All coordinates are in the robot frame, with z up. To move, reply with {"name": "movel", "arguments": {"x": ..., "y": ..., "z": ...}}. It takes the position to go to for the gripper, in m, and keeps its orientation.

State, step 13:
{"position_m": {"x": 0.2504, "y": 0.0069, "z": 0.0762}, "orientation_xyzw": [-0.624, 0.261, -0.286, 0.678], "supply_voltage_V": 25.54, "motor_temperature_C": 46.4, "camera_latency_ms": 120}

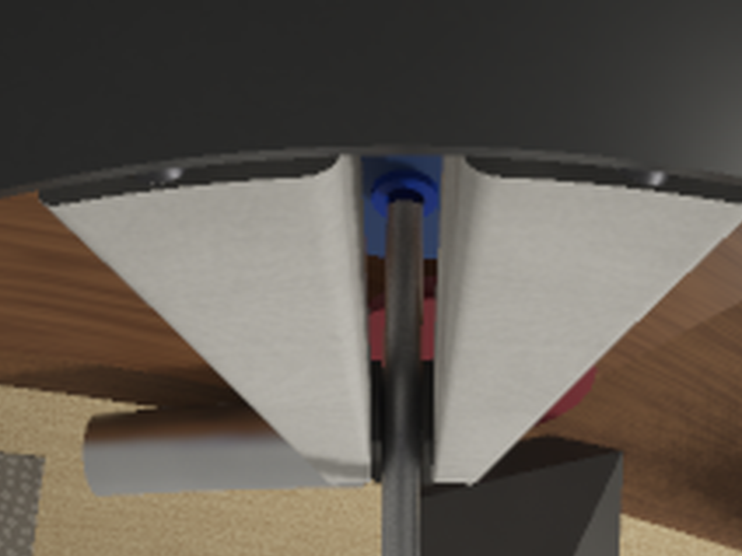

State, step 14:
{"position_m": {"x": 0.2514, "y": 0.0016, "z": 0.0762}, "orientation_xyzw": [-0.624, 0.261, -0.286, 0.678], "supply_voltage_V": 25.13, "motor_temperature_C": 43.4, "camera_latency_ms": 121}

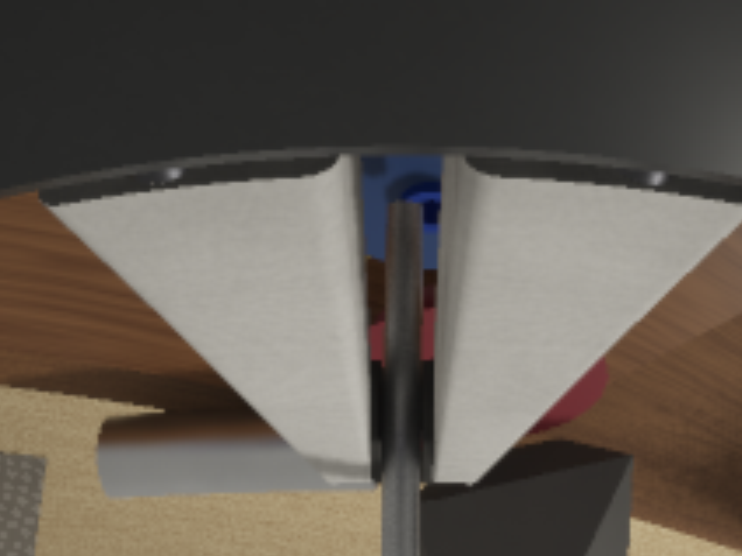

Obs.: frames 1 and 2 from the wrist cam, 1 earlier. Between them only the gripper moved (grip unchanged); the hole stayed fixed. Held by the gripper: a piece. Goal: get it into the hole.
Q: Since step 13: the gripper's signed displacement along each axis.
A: {"x": 0.0010, "y": -0.0053, "z": 0.0000}
